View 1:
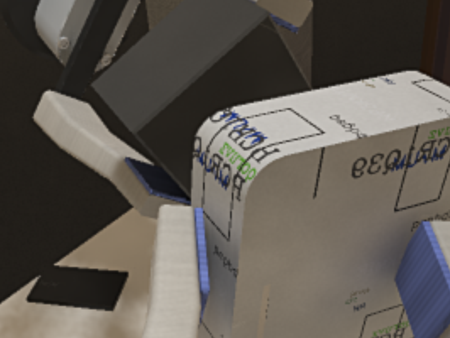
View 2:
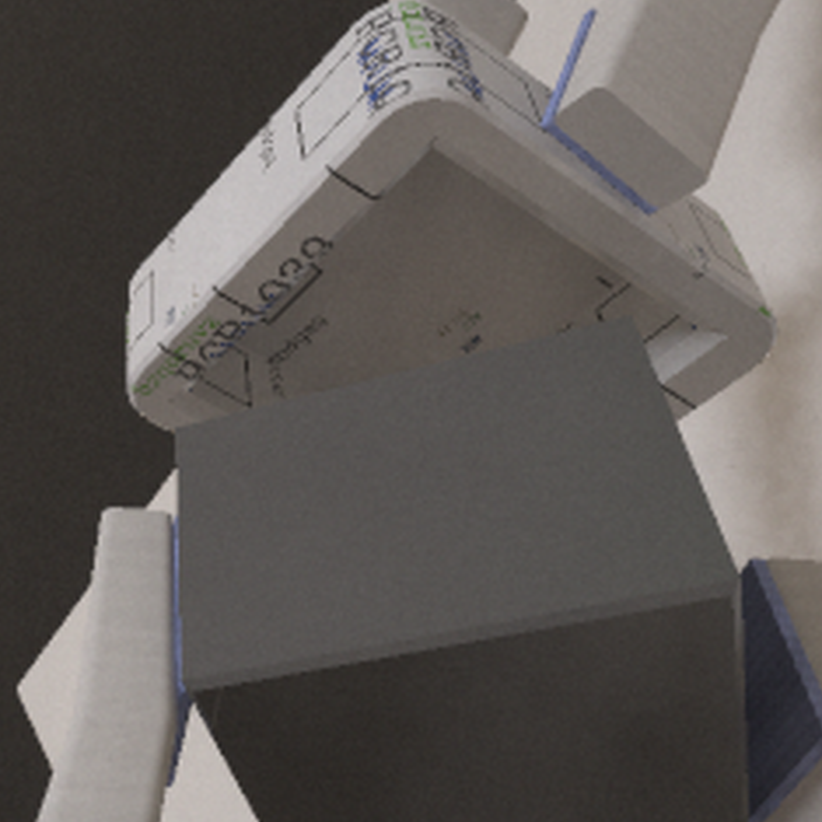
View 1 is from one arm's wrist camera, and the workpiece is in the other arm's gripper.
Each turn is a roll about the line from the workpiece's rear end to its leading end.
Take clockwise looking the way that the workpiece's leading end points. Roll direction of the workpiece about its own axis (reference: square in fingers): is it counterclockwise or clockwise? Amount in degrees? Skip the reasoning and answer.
Counterclockwise, 25.0°

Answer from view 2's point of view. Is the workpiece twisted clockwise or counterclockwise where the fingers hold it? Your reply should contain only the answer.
Counterclockwise

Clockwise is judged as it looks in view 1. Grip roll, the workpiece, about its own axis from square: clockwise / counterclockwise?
Clockwise
